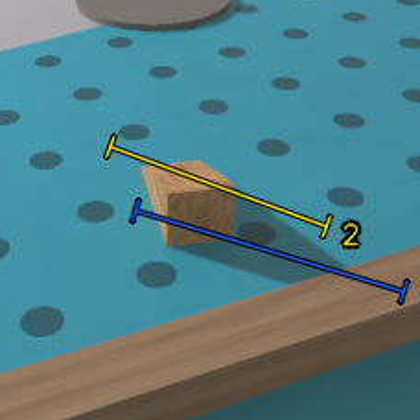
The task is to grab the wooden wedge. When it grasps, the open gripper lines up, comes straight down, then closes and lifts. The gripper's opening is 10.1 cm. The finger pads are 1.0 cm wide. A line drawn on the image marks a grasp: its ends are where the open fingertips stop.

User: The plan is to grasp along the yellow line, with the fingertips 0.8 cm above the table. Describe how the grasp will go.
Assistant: It slips out of the fingers as they lift.
